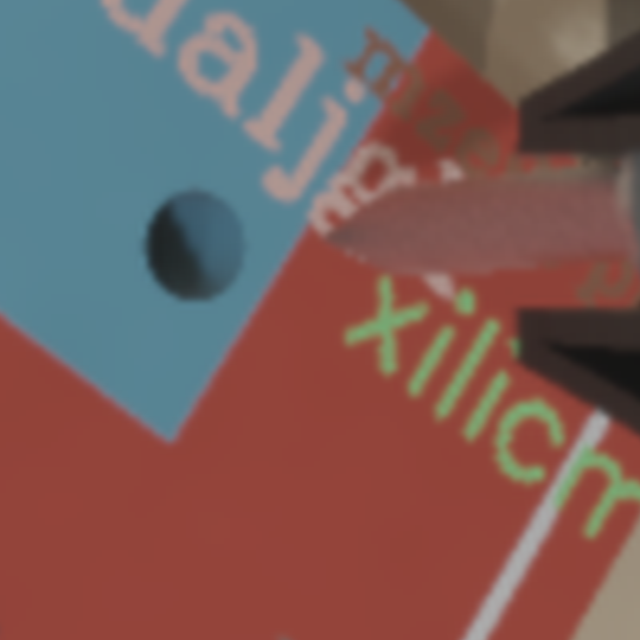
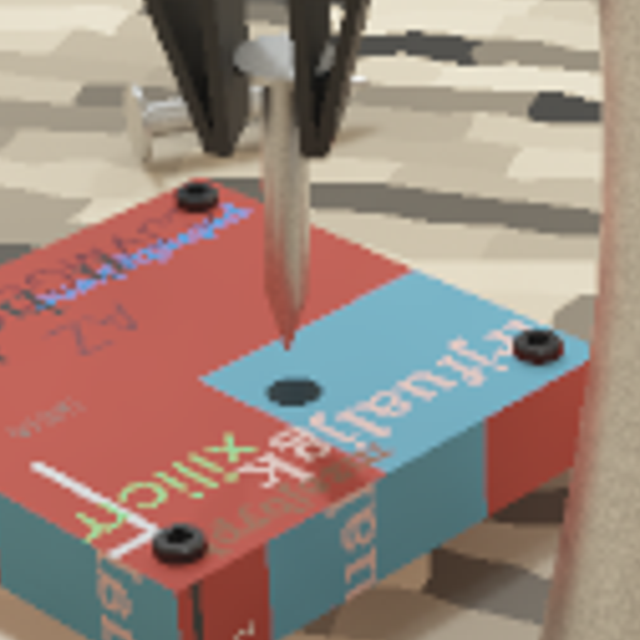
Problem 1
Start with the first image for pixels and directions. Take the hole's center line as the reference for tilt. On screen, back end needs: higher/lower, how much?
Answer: Lower, 2°
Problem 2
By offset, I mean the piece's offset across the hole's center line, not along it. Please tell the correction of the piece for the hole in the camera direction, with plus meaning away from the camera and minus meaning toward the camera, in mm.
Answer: -4.2 mm
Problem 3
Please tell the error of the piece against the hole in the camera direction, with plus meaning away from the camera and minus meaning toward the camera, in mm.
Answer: +4.2 mm
